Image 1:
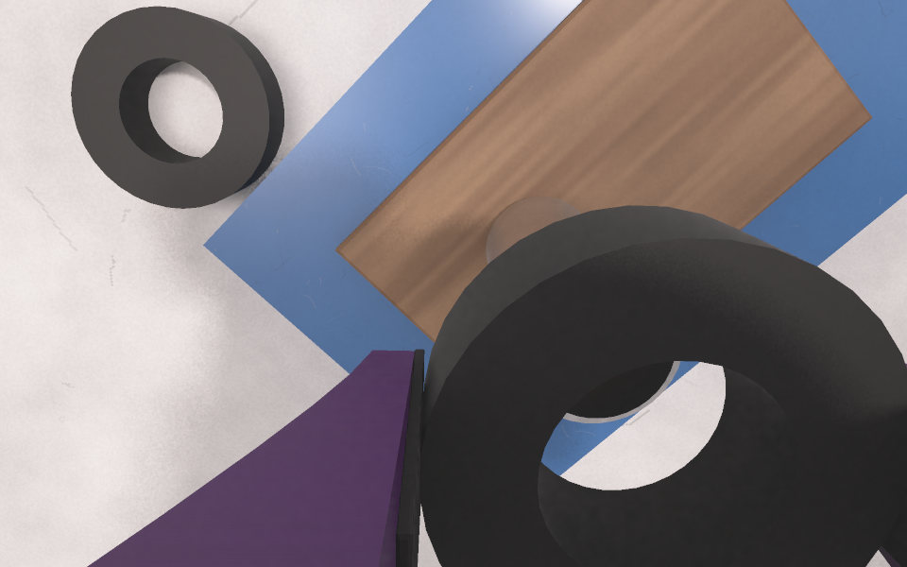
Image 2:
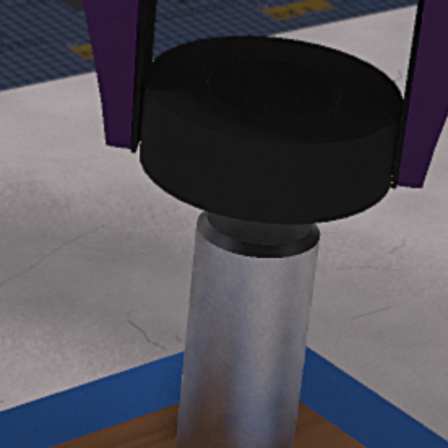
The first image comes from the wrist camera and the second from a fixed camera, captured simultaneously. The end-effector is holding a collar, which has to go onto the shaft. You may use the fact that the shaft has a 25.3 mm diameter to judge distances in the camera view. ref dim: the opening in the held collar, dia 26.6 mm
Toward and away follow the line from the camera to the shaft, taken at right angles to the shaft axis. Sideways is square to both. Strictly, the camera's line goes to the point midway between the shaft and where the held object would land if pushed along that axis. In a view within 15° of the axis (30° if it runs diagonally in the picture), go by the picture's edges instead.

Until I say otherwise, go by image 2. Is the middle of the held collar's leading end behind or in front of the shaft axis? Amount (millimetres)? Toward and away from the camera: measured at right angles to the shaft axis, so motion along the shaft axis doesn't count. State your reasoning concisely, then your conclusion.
Image 2: leading end at (265, 166), shaft at (259, 220)
Image 1: leading end at (621, 401), shaft at (602, 352)
Let g be the gap along the axis, d the offset away from image 2's camera, and s the offset to the right in image 2
s ≈ 0.1 mm
In image 2 it looks 10.7 mm out along the axis: 0.89 g + 0.45 d = 10.7
In image 1 it looks 6.5 mm out along the axis: 0.46 g + 0.76 d - 0.46 s = 6.5
Solving: g = 11.0 mm, d = 1.9 mm
Answer: behind, 1.9 mm
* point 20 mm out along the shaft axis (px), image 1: (645, 423)
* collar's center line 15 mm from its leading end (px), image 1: (661, 469)
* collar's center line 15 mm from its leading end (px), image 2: (273, 96)
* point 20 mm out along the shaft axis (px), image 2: (269, 128)
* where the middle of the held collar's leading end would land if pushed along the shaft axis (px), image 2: (260, 215)
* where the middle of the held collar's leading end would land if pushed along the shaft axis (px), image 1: (600, 365)
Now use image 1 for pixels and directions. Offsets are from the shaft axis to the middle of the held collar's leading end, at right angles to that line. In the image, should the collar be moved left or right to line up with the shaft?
Right
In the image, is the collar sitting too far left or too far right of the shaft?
Left
